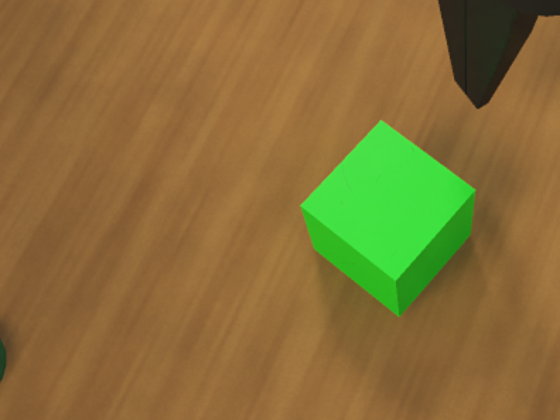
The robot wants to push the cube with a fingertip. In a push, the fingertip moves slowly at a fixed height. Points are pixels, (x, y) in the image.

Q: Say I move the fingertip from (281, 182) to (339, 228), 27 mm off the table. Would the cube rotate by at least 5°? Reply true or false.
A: true
